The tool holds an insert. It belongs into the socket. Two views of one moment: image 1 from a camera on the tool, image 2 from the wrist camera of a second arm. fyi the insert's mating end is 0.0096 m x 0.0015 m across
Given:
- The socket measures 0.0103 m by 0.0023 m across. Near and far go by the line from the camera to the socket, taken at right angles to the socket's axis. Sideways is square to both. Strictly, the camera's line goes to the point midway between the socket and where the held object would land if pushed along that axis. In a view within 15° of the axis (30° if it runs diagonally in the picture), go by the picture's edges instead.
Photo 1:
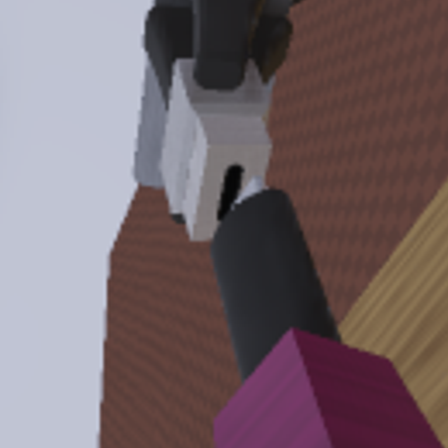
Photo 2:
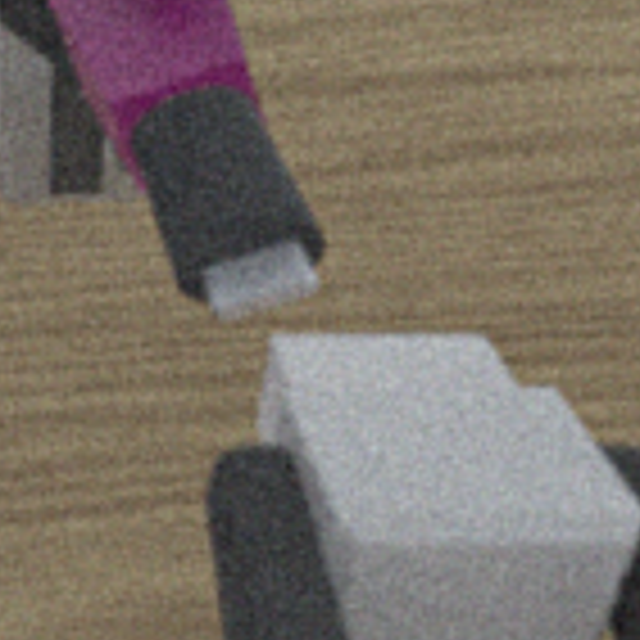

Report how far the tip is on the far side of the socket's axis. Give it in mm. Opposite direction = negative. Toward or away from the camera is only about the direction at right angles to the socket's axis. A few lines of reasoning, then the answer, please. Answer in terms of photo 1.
Photo 1: tip at (241, 201), socket at (229, 194)
Photo 2: tip at (266, 301), socket at (368, 381)
Let g be the gap along the axis, d the offset away from photo 1's camera, and s the offset to the right in photo 1
s ≈ 1.2 mm
In photo 1 it looks 1.4 mm out along the axis: 0.61 g + 0.79 d - 0.01 s = 1.4
In photo 2 it looks 9.8 mm out along the axis: 0.65 g - 0.61 d - 0.45 s = 9.8
Solving: g = 10.2 mm, d = -6.1 mm
Answer: -6.1
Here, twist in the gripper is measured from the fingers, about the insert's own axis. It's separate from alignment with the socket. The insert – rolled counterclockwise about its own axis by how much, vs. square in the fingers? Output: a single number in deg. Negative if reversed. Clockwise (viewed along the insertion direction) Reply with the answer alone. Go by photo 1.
-20
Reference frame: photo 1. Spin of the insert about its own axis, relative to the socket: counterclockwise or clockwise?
clockwise
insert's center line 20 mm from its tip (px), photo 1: (270, 297)
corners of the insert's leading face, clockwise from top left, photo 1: (254, 174), (264, 178), (229, 227), (220, 224)
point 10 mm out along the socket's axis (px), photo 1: (242, 235)
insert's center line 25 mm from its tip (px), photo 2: (210, 170)
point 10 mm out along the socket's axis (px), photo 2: (333, 315)
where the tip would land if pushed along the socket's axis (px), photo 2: (296, 369)
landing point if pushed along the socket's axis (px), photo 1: (228, 159)
